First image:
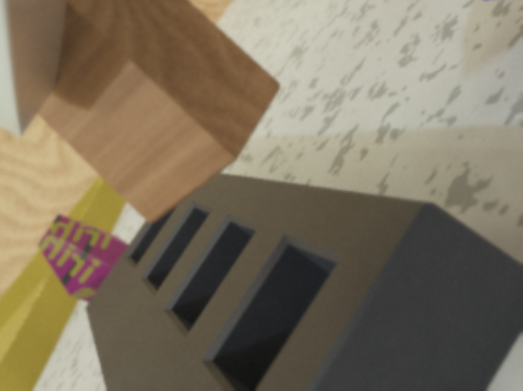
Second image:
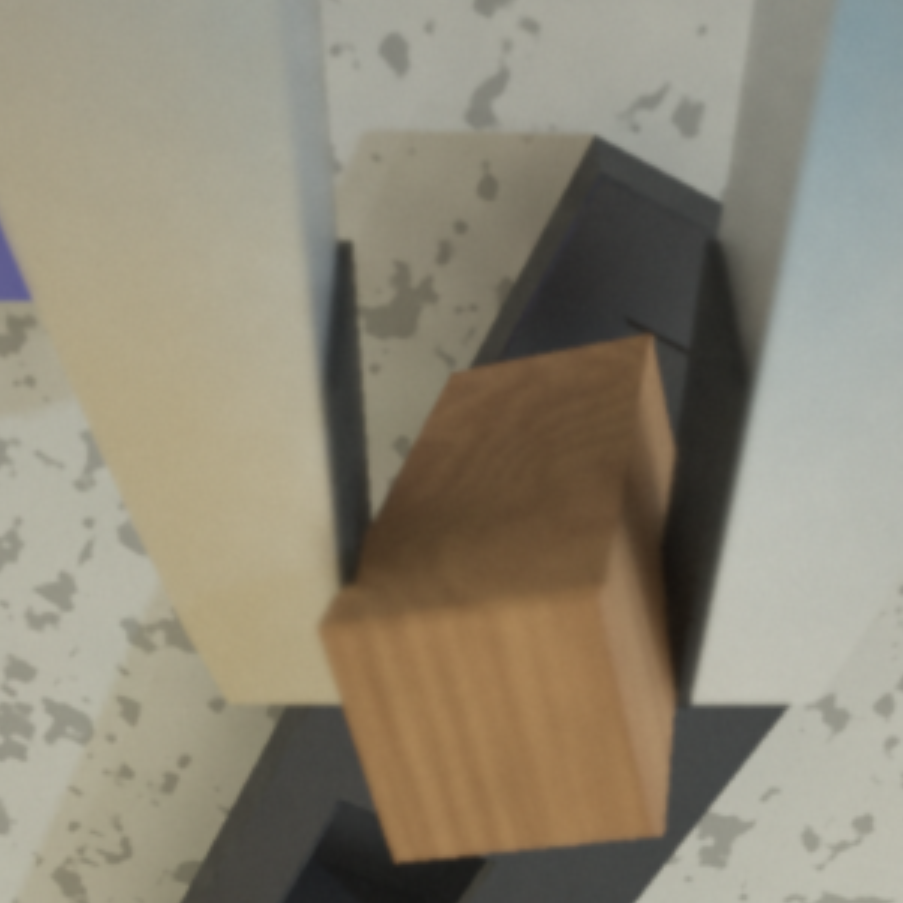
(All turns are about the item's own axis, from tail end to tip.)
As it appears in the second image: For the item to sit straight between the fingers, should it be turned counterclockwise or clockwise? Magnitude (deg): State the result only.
Clockwise, 14°
